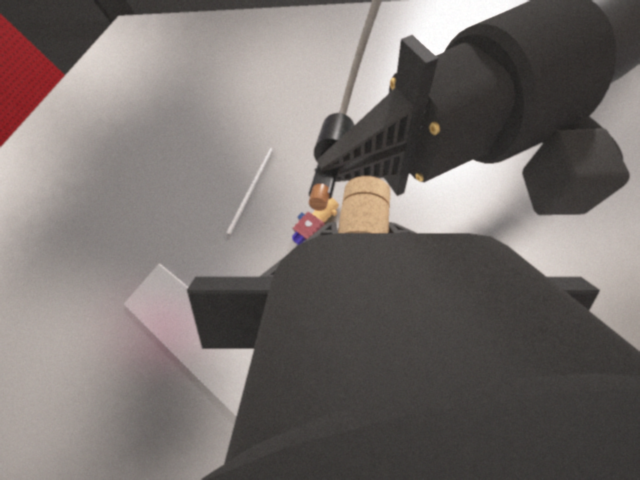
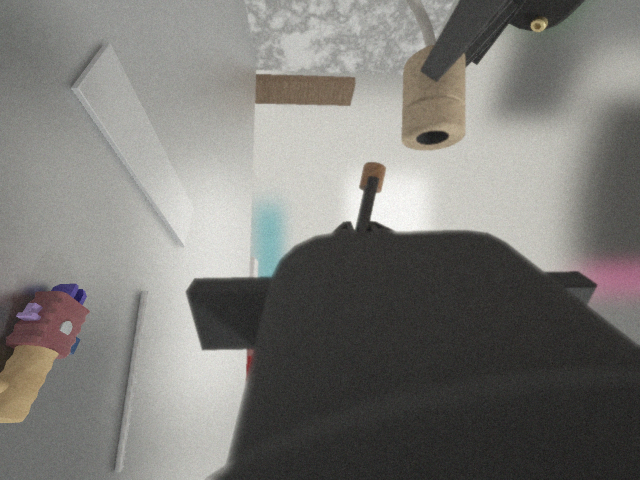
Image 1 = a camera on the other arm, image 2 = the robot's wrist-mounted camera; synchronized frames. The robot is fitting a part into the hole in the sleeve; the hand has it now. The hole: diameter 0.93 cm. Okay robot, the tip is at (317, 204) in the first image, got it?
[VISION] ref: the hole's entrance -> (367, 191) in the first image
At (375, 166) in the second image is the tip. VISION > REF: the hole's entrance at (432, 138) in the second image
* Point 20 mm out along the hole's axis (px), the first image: (371, 154)
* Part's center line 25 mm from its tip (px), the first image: (327, 169)
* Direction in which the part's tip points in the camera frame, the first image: [-0.19, 0.77, -0.60]
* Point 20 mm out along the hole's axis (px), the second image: (431, 203)
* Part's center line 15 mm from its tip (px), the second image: (366, 204)
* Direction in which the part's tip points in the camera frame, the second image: [0.23, -0.97, 0.12]
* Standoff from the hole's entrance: 1.5 mm
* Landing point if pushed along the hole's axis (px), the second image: (375, 162)
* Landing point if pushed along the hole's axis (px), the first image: (317, 207)
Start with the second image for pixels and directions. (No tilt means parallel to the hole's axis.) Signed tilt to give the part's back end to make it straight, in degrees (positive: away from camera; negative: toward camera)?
+3°
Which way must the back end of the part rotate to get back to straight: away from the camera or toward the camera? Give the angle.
Away from the camera, 3°
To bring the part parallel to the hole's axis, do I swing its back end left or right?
Right
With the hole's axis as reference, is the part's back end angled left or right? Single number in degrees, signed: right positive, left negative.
-9
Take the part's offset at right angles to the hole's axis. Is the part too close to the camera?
No.
